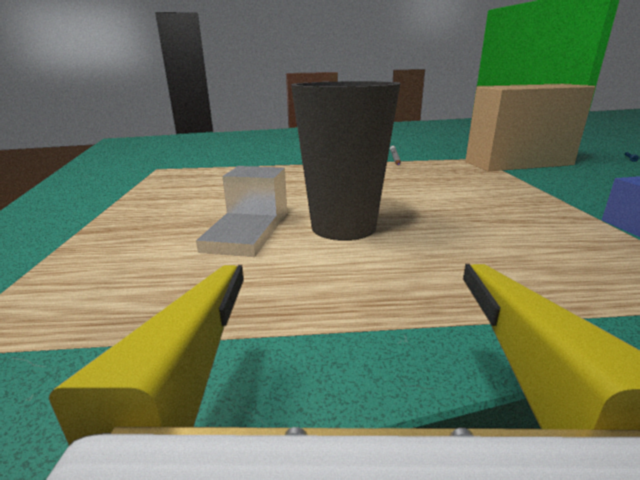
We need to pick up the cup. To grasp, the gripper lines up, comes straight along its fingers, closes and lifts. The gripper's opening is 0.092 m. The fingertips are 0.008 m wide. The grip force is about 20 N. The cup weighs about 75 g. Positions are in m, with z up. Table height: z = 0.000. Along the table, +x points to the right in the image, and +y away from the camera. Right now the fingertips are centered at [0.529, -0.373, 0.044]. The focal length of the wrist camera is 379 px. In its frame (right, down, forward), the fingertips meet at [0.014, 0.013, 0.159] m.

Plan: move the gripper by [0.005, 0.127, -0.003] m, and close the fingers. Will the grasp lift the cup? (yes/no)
no

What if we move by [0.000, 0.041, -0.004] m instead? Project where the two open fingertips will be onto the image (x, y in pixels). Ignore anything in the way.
[258, 240] and [435, 239]

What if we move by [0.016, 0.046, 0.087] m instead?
[280, 43] and [494, 39]
